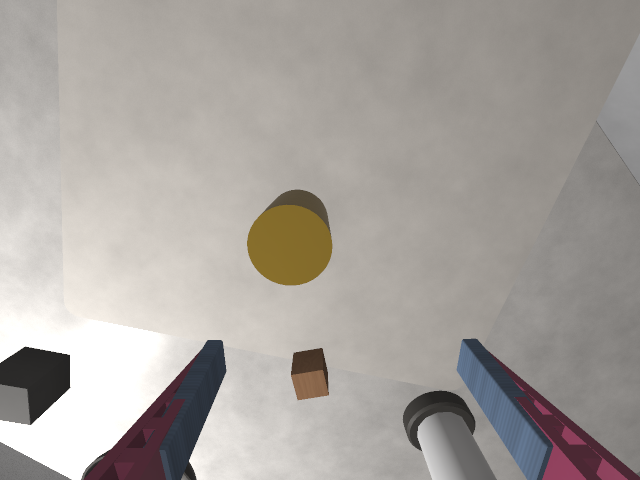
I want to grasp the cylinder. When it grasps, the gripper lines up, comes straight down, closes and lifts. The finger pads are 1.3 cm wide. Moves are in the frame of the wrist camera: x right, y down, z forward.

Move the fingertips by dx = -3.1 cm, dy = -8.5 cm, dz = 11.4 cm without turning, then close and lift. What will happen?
It slips out as the fingers close.

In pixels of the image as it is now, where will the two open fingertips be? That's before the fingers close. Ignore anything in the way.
[234, 194] and [351, 194]

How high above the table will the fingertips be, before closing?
6.0 cm

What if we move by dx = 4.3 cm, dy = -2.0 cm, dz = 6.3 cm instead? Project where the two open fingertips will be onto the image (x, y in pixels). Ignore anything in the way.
[326, 283] and [475, 283]

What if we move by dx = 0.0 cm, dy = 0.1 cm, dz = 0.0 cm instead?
[225, 359] and [458, 358]
